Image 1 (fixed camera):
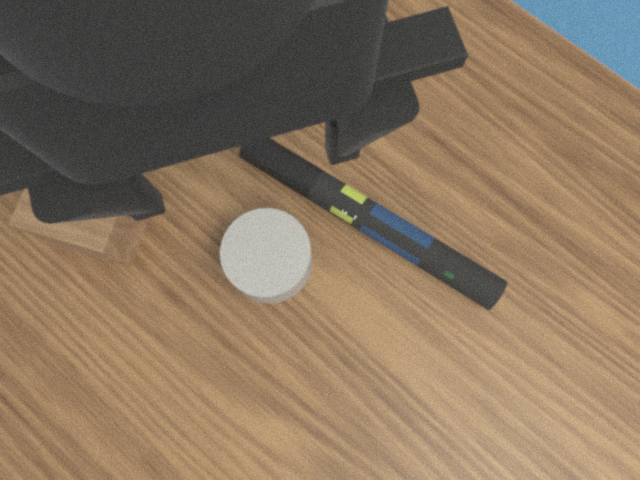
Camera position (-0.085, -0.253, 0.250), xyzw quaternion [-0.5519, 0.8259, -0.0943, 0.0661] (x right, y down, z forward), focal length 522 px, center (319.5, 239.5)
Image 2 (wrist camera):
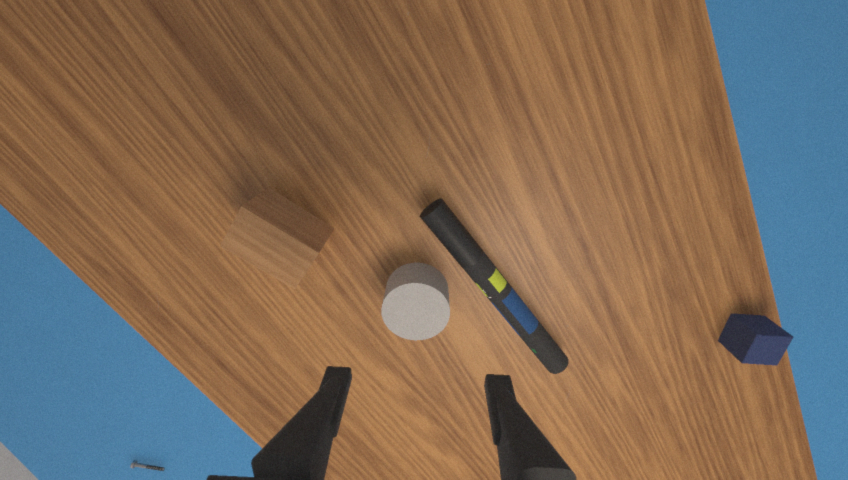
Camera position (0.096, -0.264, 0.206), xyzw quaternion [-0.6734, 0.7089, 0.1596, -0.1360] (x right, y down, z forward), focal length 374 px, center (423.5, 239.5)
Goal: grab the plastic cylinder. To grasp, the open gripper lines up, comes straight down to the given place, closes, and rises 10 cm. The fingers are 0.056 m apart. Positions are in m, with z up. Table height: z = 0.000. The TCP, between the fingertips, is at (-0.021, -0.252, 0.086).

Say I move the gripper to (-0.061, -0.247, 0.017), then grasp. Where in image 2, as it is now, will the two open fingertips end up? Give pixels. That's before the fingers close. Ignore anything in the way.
(373, 341) and (461, 345)

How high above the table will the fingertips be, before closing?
0.017 m

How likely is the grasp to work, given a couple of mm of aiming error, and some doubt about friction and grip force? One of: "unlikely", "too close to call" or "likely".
unlikely

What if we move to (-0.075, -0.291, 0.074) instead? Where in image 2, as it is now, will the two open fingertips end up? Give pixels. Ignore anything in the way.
(447, 435) and (558, 440)

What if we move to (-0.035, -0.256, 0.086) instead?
(363, 397) and (491, 403)

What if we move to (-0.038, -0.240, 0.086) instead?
(329, 403) and (456, 409)

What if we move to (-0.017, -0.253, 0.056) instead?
(363, 322) and (477, 328)

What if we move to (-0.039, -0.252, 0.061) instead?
(366, 364) and (478, 369)

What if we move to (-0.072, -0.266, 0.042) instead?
(401, 383) and (497, 388)

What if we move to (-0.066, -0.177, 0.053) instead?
(240, 394) and (340, 399)

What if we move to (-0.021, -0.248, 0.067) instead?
(350, 343) and (469, 349)
